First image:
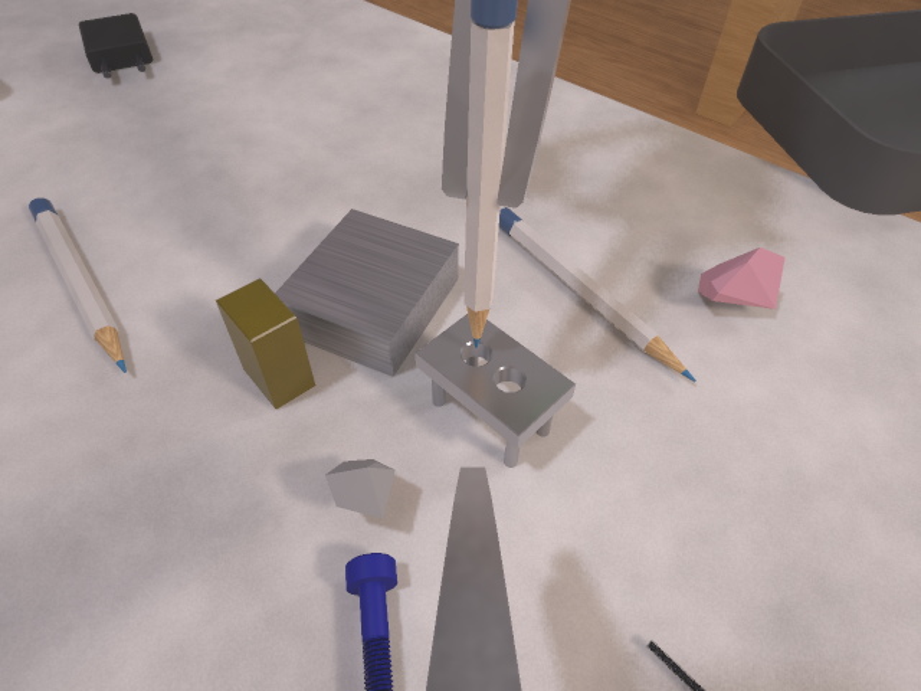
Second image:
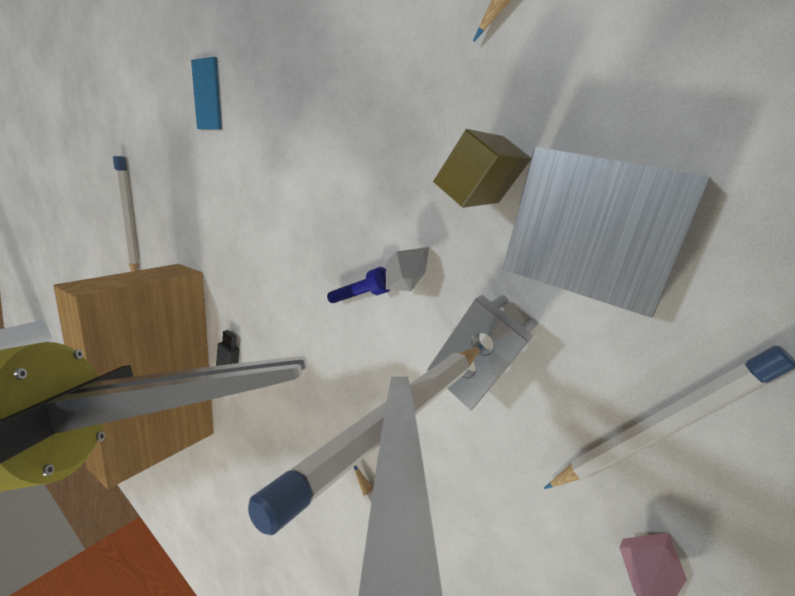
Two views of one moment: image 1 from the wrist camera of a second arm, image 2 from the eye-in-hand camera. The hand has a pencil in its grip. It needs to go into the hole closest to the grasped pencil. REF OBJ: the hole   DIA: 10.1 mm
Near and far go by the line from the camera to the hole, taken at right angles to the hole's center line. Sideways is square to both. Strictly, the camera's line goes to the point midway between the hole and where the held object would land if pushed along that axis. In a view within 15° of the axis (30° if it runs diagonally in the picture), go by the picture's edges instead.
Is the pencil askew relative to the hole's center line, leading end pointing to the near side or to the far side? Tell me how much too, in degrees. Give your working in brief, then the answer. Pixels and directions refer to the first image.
Leading end at [476, 346]
50 mm back along its center line: [482, 233]
If it were straight, that would be at [482, 233]
The difference has a component of 0.0 px to the near side
At about 2.36 px/mm, that's 0.0 / 2.36 = 0.0 mm
Its rear end leans asin(0.0 / 50) = 0° that way
So: 0 deg
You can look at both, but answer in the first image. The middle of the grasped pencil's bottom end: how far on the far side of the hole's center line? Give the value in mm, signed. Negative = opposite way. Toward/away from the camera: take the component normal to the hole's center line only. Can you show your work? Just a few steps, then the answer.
The first image: leading end at [476, 346], hole at [476, 353]
The second image: leading end at [482, 345], hole at [482, 344]
Let g be the gap along the axis, d the offset away from the first image's camera, and s the offset to the right in the first image
s ≈ -0.2 mm
In the first image it looks 2.3 mm out along the axis: 0.63 g + 0.78 d = 2.3
In the second image it looks 0.5 mm out along the axis: 0.51 g - 0.7 d + 0.5 s = 0.5
Solving: g = 2.5 mm, d = 0.9 mm
So: 0.9
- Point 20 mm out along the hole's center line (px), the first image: [478, 314]
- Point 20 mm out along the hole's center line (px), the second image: [462, 359]
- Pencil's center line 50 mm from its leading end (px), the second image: [423, 390]
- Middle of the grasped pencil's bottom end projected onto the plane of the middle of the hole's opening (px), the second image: [484, 343]
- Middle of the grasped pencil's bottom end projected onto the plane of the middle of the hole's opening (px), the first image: [475, 351]
